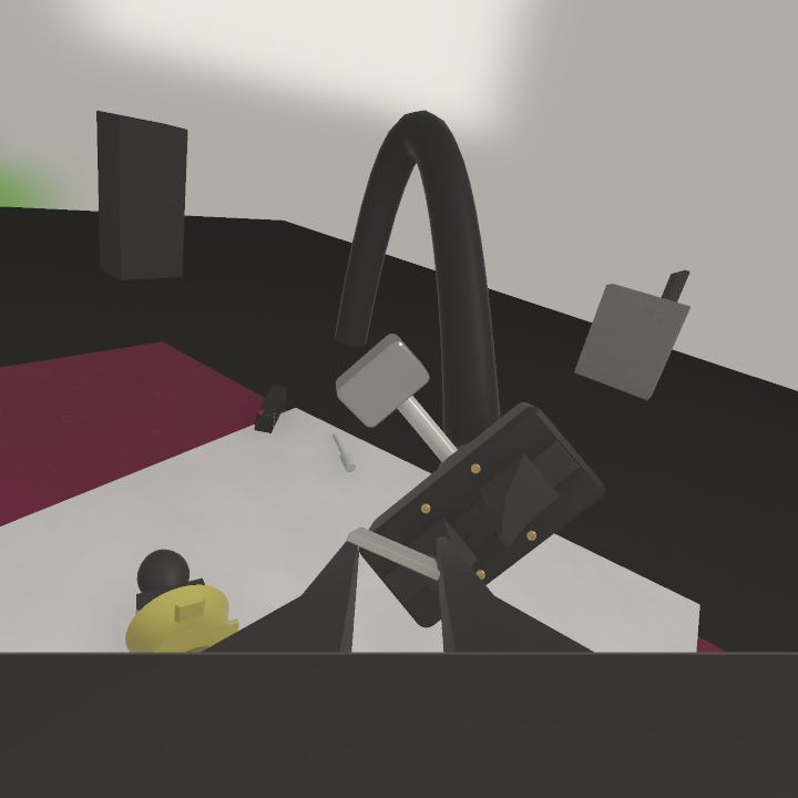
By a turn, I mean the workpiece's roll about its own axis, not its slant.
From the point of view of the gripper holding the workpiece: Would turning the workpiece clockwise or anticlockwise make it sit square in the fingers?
Anticlockwise
